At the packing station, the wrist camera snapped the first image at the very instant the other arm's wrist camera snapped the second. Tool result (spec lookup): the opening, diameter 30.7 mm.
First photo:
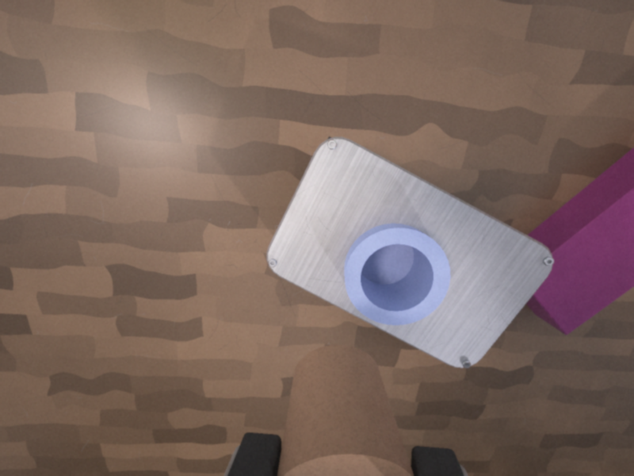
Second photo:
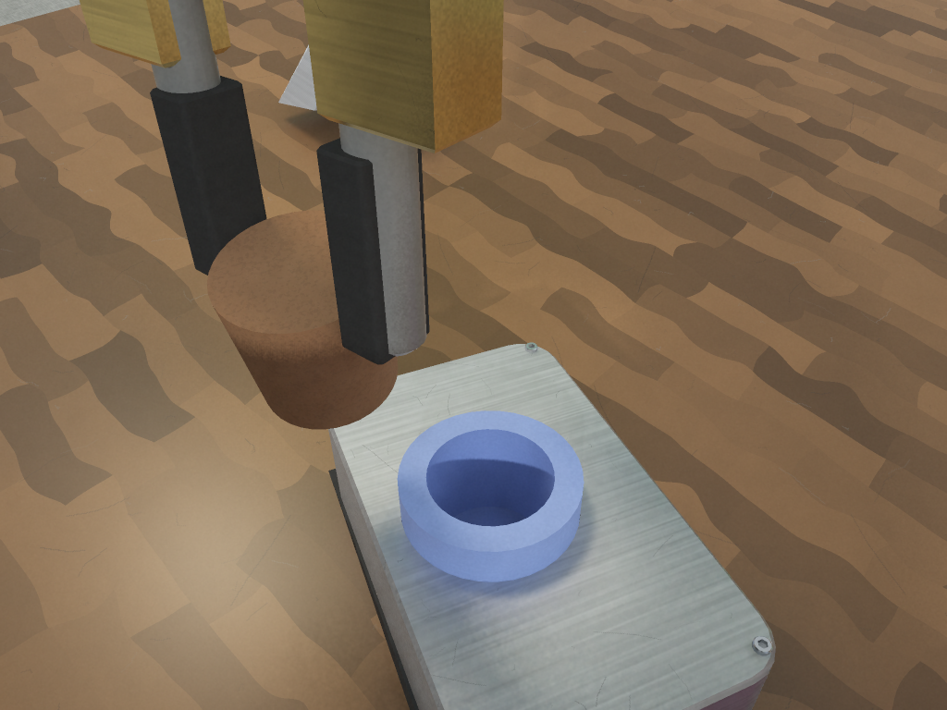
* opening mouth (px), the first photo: (396, 278)
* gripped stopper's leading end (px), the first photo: (336, 377)
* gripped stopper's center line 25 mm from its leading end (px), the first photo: (343, 468)
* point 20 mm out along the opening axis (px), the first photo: (408, 299)
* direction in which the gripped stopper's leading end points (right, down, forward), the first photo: [0.00, -0.38, 0.92]
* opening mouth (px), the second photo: (490, 474)
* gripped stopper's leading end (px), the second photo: (330, 373)
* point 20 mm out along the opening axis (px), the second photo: (490, 413)
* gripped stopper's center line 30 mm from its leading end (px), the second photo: (297, 268)
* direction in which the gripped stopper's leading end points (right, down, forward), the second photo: [0.06, 0.64, 0.76]
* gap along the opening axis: 33 mm
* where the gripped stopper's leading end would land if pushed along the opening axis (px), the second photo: (349, 480)
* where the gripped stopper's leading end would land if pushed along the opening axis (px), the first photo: (337, 323)
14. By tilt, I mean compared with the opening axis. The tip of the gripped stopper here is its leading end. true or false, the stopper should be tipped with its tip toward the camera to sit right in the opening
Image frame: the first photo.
false
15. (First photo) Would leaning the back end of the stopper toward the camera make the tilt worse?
No
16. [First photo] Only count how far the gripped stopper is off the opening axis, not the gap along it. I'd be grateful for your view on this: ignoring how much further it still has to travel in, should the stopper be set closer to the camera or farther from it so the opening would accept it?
closer
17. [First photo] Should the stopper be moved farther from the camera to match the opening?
No
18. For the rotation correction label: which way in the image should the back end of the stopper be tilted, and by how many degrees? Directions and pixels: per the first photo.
Left, 2.4°
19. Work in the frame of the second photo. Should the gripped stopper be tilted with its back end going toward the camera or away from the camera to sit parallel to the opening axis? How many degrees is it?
away, 10.4°
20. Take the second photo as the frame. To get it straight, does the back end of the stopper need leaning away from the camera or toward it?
Away from the camera
